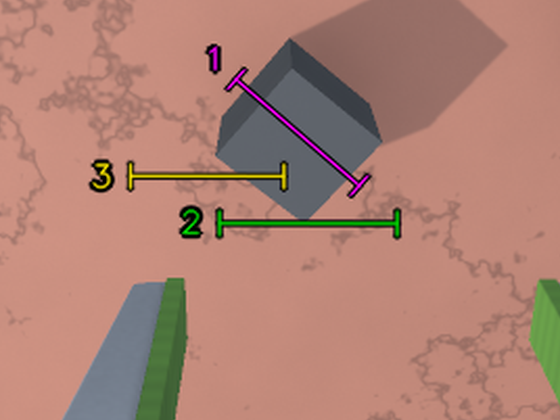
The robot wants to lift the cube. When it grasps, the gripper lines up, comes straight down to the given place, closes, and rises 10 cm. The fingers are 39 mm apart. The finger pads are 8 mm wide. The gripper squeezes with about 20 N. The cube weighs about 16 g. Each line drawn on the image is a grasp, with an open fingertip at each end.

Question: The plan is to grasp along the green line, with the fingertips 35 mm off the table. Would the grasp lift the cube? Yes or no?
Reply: No
